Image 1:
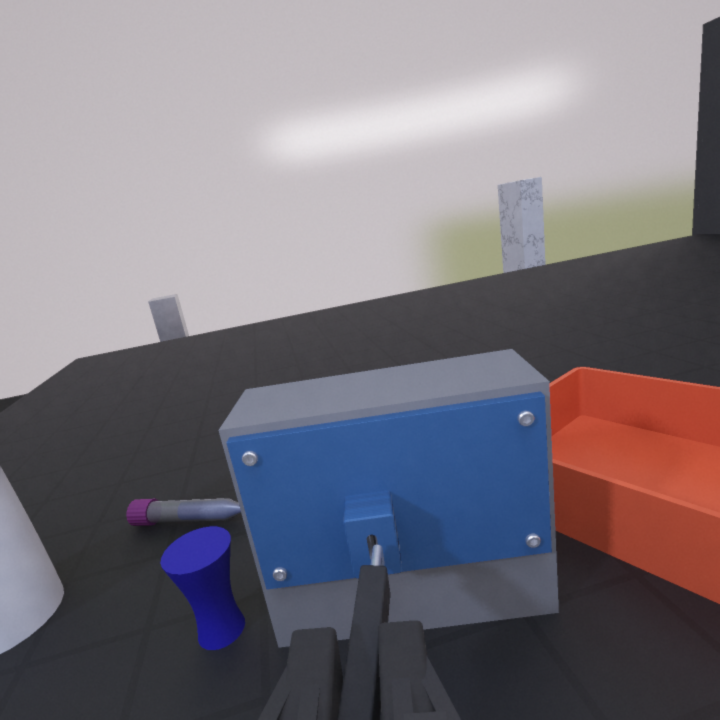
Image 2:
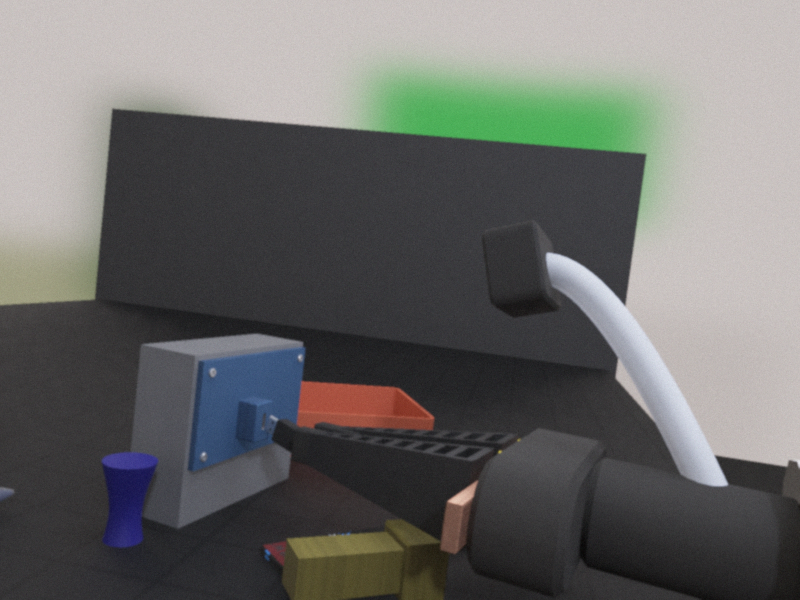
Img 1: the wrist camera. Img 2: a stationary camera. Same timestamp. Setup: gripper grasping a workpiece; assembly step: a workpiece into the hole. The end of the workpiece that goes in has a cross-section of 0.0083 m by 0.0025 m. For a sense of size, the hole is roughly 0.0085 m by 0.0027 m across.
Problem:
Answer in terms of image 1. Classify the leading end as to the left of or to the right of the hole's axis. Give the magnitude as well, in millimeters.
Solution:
1.3 mm right

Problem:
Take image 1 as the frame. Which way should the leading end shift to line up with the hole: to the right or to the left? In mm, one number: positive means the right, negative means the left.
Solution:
-1.3

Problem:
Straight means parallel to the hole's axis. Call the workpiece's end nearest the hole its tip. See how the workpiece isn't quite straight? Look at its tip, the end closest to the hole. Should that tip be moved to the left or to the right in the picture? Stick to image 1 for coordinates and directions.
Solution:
Left

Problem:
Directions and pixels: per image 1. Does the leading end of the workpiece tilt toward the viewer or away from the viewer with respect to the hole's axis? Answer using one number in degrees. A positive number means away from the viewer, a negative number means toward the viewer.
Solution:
-12.9

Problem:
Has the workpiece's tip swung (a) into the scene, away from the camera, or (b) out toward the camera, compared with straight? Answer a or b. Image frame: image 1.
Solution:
b

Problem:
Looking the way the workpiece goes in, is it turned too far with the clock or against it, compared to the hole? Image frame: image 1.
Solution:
With it

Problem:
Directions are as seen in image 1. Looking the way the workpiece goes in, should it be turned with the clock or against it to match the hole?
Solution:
Against it

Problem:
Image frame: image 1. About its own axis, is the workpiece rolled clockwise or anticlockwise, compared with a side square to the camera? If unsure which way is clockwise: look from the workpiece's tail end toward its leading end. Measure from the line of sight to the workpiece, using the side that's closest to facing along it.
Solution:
anticlockwise

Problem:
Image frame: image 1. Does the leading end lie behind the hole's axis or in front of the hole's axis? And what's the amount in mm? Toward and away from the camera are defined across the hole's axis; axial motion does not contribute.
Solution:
0.4 mm behind
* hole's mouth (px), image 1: (373, 548)
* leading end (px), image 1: (378, 554)
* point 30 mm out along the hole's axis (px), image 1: (377, 649)
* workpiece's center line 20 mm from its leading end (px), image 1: (369, 631)
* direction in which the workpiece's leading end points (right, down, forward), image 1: [0.14, -0.50, 0.85]
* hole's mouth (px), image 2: (263, 421)
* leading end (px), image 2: (268, 423)
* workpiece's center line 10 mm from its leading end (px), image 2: (282, 431)
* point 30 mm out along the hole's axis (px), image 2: (316, 434)
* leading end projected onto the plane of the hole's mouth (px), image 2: (265, 422)
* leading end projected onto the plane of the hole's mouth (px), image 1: (378, 549)

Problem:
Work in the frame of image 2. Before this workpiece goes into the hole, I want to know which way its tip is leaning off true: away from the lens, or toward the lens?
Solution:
Away from the lens

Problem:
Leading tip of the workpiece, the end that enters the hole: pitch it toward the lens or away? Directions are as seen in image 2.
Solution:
Toward the lens
